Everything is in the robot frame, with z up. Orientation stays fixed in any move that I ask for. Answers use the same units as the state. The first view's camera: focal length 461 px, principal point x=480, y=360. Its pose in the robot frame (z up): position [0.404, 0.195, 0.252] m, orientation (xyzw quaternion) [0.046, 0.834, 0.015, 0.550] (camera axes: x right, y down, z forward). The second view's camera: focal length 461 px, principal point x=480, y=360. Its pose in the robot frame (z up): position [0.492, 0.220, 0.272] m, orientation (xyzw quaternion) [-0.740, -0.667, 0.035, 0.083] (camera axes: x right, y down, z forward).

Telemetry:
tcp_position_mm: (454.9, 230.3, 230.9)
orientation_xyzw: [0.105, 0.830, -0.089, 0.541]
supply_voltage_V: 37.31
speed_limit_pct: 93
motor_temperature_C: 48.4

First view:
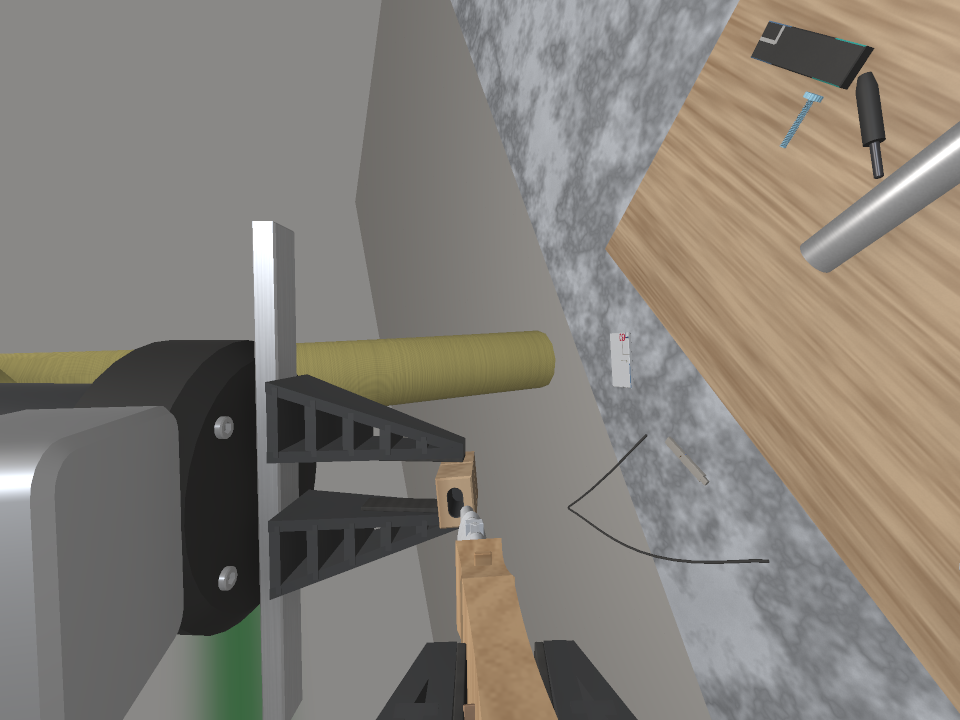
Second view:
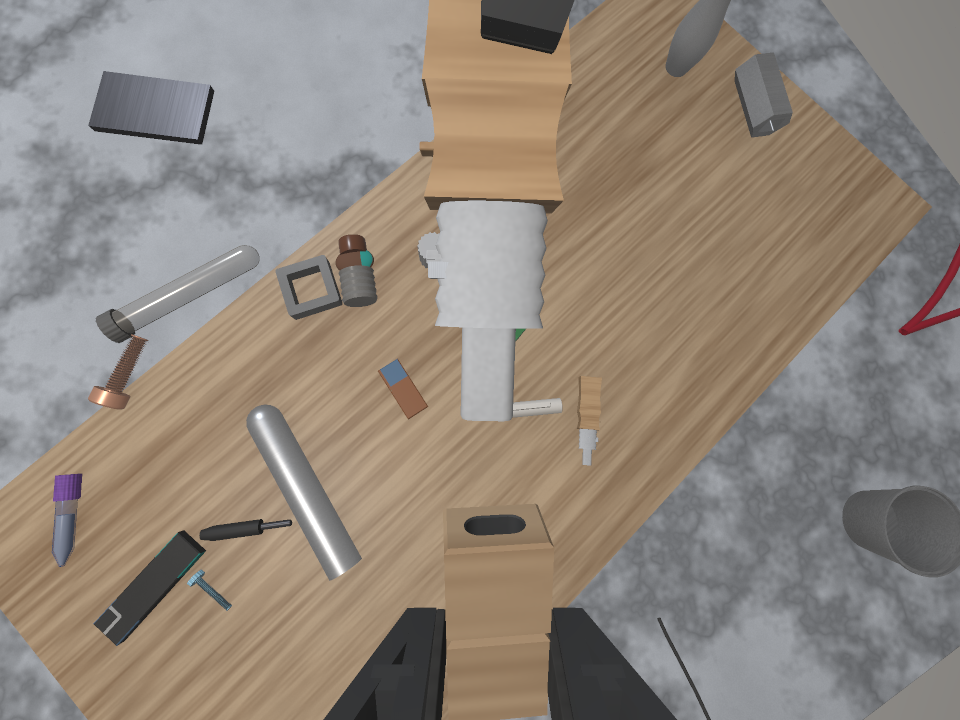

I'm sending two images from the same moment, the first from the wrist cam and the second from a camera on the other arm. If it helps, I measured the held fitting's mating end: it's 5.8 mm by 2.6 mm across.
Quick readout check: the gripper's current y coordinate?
230.3 mm

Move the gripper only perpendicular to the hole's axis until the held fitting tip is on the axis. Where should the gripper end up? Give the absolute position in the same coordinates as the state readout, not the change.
(456.2, 230.9, 233.7)
